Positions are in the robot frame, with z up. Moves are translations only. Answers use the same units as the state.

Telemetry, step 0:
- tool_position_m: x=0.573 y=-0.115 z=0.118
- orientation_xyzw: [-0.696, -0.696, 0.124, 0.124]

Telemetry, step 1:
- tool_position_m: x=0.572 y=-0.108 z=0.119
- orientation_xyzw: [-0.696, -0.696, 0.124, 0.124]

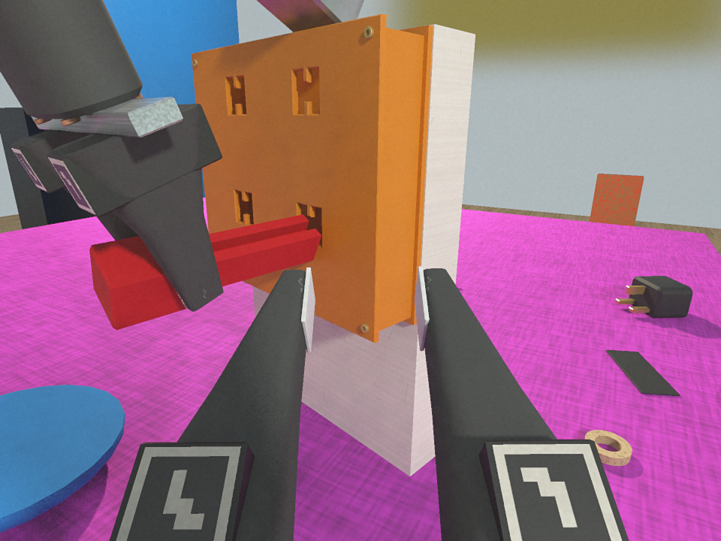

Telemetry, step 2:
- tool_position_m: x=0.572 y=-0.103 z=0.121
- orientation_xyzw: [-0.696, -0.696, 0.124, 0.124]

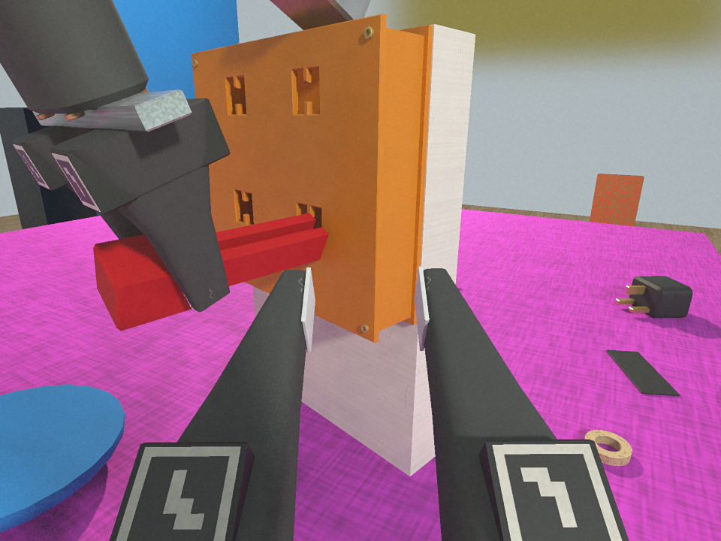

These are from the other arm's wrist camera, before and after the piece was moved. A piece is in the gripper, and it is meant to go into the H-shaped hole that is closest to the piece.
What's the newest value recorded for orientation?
[-0.696, -0.696, 0.124, 0.124]

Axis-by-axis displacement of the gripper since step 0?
x=-0.001 y=0.012 z=0.003
